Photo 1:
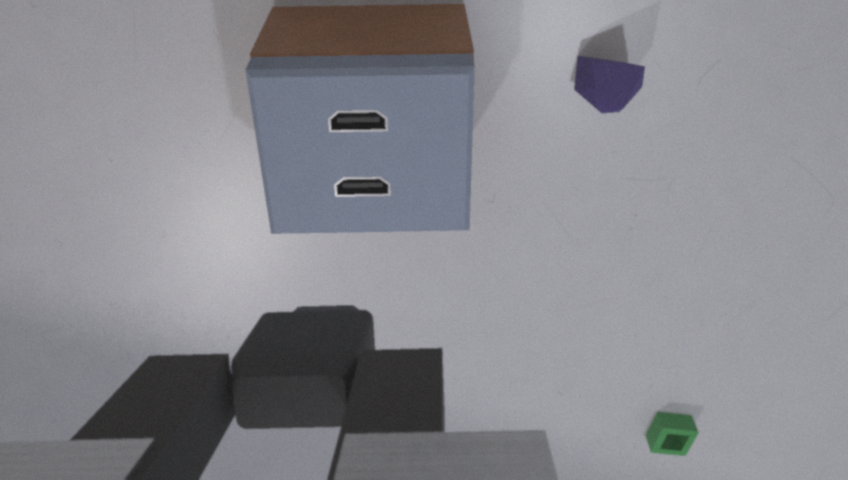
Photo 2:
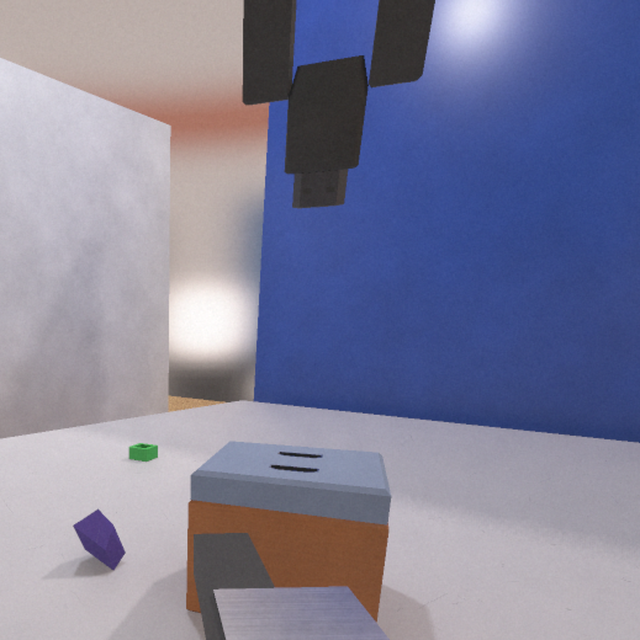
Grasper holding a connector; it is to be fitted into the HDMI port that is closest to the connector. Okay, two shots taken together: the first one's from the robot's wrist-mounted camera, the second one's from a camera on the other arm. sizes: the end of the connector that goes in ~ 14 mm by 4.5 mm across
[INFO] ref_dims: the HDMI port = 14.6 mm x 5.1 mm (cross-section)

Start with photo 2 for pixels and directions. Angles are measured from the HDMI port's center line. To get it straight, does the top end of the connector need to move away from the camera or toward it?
Away
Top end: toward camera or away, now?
toward
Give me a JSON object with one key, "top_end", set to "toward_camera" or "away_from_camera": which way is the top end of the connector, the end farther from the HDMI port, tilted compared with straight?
{"top_end": "toward_camera"}
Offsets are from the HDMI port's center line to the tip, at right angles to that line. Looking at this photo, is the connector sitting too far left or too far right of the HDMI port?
It's sitting too far right.
